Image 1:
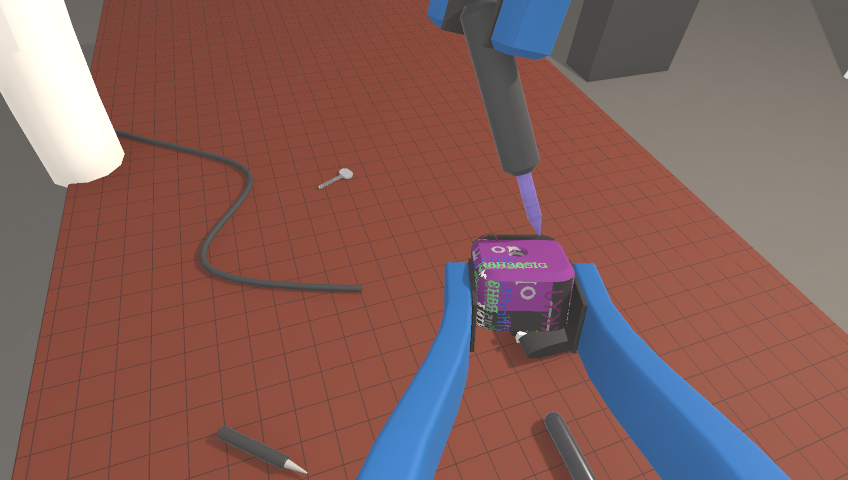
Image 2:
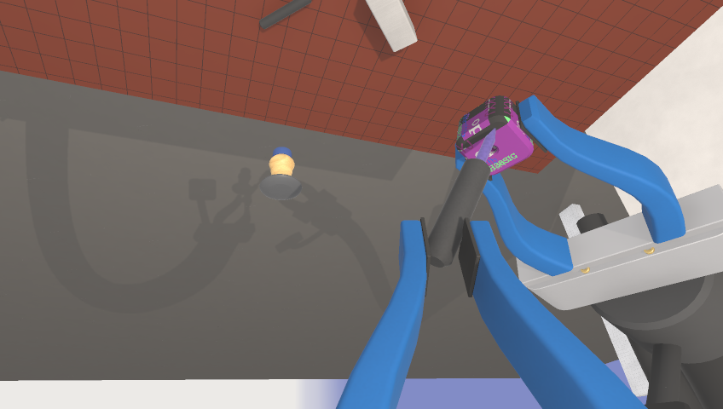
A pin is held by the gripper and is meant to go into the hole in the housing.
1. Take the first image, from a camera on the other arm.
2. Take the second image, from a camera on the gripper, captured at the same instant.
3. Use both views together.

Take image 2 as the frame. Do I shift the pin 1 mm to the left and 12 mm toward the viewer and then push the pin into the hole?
Not yet. That move goes the wrong way. Swing the pin's tail end 16 degrees to the right and 9 degrees toward the viewer, pivoting on its tip. Shift the pin 1 mm to the left and 12 mm away from the viewer. Then guide it straight in.
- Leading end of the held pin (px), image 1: (539, 235)
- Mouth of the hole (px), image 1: (517, 251)
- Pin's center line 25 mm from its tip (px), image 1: (519, 157)
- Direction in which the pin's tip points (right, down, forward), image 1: [0.32, 0.87, 0.37]
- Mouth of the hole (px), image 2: (491, 150)
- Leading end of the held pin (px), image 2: (494, 128)
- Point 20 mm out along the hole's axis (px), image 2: (490, 180)
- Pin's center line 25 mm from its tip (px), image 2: (475, 172)
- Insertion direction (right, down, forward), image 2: [0.23, -0.68, 0.69]
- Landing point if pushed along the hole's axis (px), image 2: (494, 127)
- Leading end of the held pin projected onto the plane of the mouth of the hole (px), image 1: (539, 237)

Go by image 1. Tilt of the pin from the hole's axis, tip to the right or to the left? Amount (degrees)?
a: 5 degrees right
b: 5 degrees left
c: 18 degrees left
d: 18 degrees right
d

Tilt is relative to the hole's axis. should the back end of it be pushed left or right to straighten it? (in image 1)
right

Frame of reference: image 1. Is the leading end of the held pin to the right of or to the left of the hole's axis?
Right

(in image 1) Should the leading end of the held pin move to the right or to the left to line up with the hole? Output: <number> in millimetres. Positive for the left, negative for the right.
6
